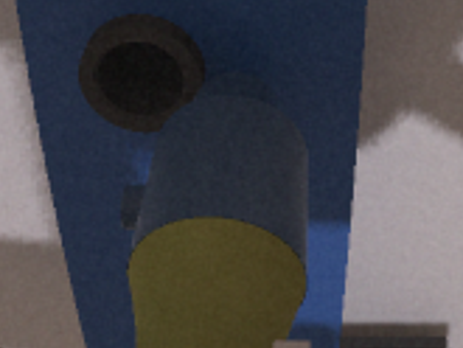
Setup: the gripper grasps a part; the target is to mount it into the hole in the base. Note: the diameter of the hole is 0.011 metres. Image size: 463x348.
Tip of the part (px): [237, 104]
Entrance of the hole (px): [139, 81]
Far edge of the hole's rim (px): [133, 116]
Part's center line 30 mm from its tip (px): [216, 280]
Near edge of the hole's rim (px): [146, 45]
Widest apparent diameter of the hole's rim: 88 px
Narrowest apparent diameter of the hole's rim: 72 px
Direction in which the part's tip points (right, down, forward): [0.06, -0.50, 0.86]

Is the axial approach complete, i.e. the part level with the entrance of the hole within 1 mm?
Yes
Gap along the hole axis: 0.2 mm
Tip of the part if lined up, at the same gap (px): [139, 82]
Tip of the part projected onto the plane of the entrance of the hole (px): [237, 103]

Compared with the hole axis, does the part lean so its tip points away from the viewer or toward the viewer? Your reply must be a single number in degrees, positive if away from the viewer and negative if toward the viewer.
0
